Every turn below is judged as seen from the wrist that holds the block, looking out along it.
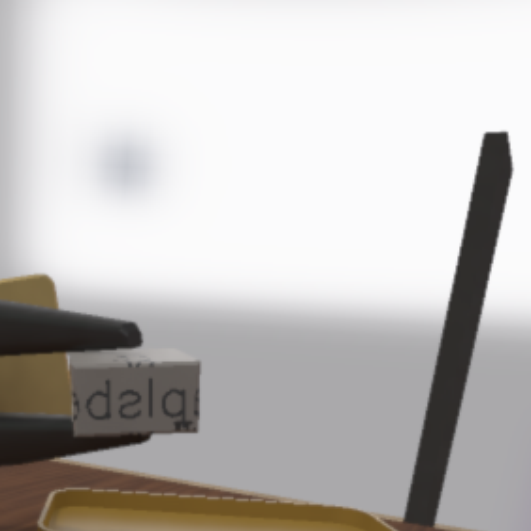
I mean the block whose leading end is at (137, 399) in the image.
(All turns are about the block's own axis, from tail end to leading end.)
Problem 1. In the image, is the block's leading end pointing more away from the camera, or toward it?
Toward

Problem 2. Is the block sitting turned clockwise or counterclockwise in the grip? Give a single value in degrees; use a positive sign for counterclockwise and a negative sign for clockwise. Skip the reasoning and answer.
7

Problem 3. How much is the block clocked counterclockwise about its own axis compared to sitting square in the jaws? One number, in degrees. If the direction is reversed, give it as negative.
7
